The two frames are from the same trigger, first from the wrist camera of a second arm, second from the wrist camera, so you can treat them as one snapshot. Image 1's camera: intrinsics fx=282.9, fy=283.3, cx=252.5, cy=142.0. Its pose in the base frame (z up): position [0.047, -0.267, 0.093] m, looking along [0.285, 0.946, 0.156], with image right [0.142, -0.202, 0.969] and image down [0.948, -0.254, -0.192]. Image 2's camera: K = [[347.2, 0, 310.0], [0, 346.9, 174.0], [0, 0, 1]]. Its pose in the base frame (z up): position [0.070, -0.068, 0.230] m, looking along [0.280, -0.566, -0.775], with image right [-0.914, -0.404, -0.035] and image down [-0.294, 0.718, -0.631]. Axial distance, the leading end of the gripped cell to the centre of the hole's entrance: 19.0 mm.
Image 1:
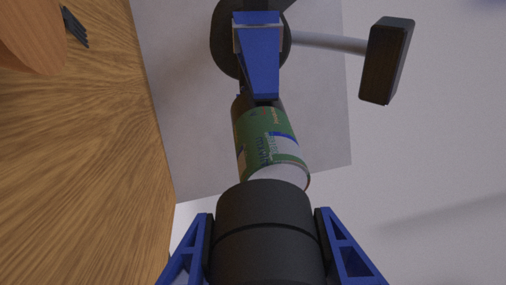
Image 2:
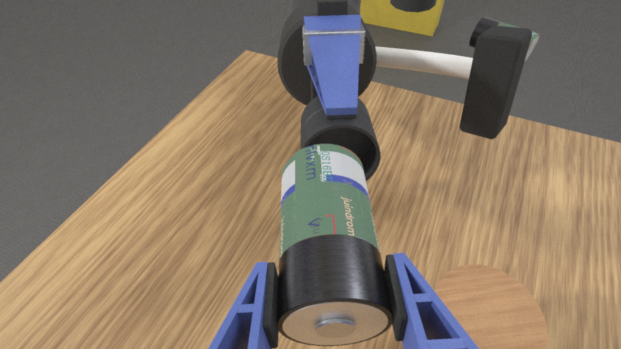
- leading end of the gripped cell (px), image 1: (276, 186)
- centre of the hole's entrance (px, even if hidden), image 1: (263, 209)
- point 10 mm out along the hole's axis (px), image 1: (262, 189)
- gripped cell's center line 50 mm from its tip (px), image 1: (259, 121)
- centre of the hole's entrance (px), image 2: (340, 160)
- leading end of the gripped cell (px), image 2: (322, 174)
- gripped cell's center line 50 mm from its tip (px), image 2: (332, 289)
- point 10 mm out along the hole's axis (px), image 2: (342, 173)
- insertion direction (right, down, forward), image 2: [-0.02, -0.61, 0.79]
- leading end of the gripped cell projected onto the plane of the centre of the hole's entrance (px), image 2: (320, 148)
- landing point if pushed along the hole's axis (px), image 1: (279, 221)

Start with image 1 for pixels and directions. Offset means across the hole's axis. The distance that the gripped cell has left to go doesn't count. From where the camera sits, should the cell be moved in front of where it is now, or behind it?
in front

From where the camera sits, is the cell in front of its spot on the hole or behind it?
behind

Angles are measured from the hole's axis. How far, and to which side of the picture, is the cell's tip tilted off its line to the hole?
7° to the right

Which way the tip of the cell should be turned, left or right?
It should be turned to the left.

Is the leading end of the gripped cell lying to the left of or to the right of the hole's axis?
right

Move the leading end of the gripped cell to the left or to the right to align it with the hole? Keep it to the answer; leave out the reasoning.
left

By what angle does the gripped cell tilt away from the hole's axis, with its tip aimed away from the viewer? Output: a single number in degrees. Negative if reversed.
1

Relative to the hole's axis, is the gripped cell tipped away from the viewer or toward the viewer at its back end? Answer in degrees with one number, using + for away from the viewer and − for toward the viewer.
-1
